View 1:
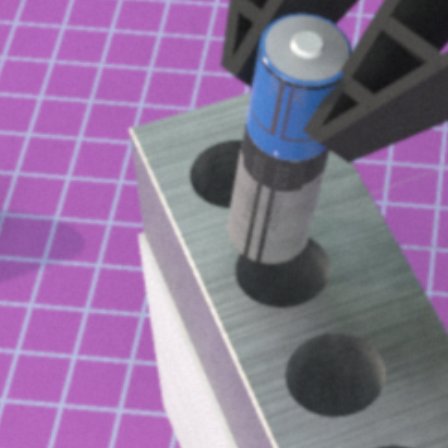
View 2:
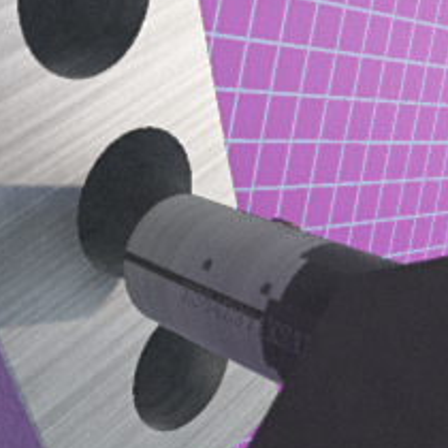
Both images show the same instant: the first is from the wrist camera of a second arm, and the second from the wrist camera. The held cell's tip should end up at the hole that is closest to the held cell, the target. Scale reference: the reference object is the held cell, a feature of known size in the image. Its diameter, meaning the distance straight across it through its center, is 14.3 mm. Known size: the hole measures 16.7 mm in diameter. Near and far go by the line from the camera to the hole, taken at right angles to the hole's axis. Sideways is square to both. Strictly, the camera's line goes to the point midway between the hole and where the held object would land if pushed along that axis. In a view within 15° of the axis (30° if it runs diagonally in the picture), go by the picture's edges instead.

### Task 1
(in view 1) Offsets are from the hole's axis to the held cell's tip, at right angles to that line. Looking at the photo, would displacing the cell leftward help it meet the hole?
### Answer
No
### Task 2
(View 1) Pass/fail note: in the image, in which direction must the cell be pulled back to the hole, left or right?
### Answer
Right
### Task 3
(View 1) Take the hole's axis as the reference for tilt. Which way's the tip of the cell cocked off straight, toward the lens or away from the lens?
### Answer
Away
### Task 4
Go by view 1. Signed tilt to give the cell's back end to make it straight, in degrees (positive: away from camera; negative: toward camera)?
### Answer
+5.4°
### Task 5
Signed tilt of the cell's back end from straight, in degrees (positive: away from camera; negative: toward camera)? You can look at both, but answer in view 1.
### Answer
-5.4°
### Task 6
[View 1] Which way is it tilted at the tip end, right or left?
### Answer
left
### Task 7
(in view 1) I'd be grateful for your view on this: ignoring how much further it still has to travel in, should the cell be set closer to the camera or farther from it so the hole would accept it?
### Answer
closer
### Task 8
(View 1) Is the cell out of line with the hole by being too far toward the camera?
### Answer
No
